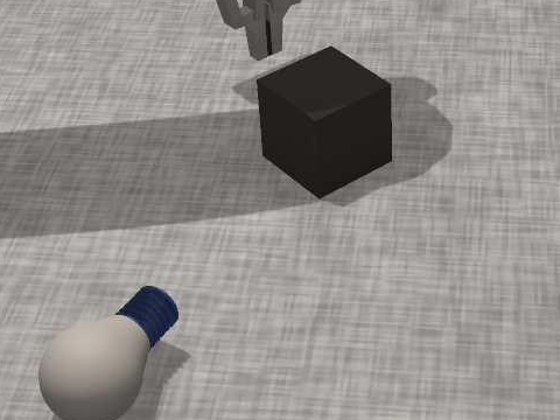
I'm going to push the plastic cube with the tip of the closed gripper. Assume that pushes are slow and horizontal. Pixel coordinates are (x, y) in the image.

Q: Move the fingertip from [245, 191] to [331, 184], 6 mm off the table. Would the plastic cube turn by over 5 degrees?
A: Yes.
